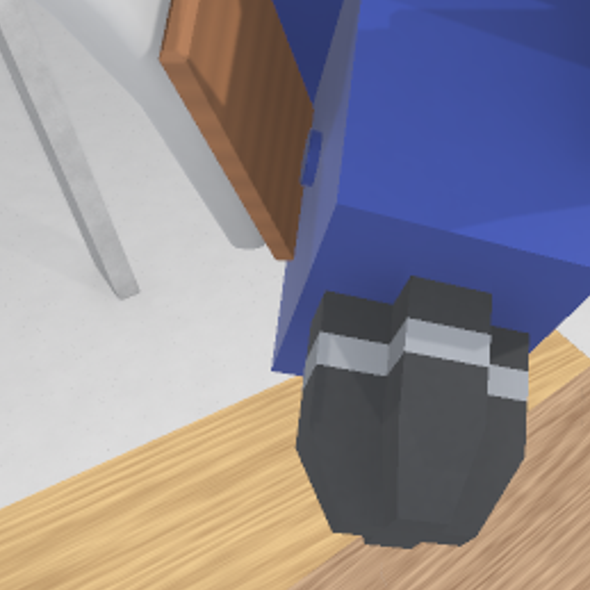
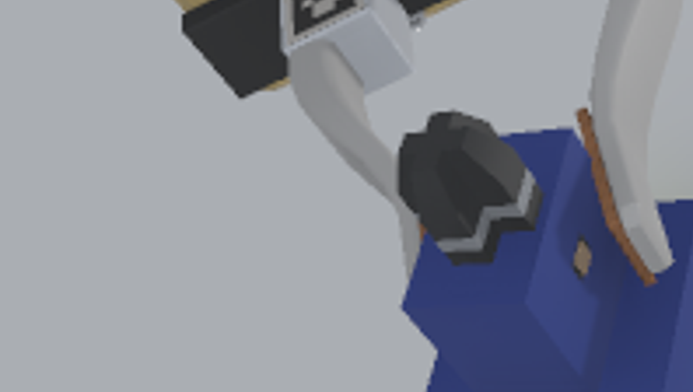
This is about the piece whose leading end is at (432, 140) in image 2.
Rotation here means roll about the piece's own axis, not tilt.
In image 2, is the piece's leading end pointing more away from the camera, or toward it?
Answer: toward
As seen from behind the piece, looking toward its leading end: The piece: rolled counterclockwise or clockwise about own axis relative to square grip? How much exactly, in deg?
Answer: counterclockwise, 24°
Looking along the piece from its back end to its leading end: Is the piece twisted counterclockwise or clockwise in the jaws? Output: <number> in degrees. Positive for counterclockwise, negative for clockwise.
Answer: +24
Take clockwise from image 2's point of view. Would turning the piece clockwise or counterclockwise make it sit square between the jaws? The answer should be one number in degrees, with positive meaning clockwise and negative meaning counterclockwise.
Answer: -24
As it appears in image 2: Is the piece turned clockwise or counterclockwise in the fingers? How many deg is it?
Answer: clockwise, 24°
